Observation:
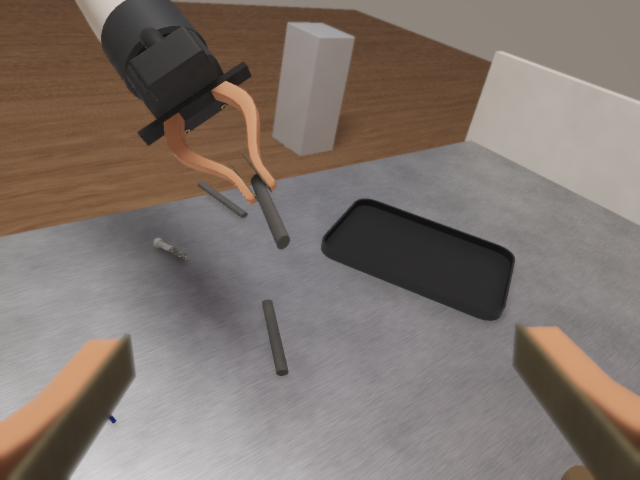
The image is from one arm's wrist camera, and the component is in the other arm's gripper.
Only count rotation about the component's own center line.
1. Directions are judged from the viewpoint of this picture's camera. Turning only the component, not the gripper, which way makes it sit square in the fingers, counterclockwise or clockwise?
clockwise
